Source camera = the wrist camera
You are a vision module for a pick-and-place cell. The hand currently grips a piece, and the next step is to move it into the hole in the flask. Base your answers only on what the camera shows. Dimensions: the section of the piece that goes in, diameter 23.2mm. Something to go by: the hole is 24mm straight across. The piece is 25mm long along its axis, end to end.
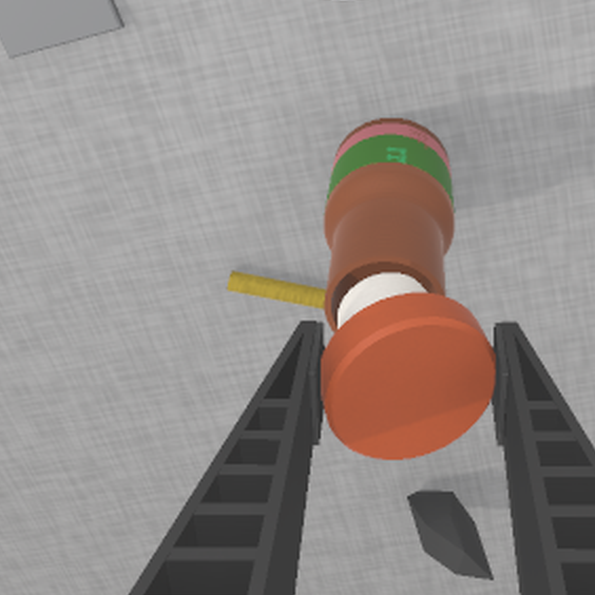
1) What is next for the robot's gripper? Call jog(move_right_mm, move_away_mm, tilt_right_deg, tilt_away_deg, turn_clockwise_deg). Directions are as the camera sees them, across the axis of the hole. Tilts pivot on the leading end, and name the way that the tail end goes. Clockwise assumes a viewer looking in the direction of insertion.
jog(0.4, 6.3, -15, 1, 0)
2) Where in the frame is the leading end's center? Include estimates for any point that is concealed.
(383, 312)
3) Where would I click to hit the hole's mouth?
(385, 307)
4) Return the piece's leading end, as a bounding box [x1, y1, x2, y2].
[337, 272, 428, 350]
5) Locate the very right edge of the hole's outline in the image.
(439, 309)
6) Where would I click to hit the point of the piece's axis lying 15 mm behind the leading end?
(401, 359)
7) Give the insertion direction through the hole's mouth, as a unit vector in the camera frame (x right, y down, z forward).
[0.00, -0.41, 0.91]
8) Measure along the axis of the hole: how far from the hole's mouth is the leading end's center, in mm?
9.9 mm
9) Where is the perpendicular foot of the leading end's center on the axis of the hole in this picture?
(383, 336)
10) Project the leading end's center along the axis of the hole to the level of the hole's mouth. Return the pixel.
(384, 283)
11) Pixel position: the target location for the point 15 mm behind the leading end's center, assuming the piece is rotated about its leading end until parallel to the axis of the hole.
(380, 361)
